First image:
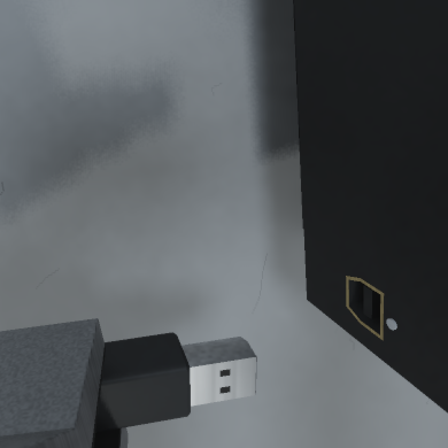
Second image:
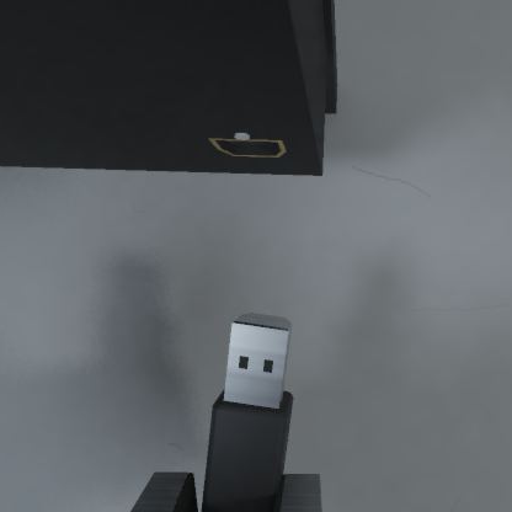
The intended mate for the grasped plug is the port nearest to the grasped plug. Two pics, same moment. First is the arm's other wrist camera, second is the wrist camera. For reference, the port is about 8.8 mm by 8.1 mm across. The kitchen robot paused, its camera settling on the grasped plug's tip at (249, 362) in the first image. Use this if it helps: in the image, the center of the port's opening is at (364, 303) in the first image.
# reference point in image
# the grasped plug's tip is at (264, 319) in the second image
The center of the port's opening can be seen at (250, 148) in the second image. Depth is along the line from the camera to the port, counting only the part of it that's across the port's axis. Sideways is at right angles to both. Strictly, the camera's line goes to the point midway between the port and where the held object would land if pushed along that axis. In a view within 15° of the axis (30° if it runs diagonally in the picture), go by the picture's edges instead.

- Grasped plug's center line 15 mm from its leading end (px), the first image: (166, 375)
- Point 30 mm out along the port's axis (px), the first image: (221, 358)
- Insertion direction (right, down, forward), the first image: [0.93, -0.25, 0.25]
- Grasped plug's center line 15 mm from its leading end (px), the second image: (253, 416)
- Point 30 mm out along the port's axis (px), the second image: (243, 354)
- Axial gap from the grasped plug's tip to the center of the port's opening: 25 mm
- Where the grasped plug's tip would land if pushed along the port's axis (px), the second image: (271, 149)
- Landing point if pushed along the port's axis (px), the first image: (364, 316)
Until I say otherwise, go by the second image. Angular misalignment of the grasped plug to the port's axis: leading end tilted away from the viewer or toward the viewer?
Toward
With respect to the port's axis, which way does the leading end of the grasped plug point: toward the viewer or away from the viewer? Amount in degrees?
10° toward
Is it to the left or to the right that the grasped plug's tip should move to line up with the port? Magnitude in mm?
3 mm left
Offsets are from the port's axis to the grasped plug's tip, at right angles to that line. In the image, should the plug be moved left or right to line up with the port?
Left
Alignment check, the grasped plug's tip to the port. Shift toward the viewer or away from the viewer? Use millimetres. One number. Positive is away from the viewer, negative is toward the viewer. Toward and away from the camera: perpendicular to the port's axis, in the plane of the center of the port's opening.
0
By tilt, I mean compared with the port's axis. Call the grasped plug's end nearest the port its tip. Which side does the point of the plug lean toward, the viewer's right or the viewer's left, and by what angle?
The viewer's right, 4°
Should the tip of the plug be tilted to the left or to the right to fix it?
The tip should be tilted to the left.
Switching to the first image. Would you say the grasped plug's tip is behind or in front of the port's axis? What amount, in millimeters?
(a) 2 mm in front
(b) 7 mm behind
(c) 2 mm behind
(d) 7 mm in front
c
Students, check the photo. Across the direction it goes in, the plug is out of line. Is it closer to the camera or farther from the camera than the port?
Farther
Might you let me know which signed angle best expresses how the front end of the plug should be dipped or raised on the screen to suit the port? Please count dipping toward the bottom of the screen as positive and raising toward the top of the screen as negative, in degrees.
-11°
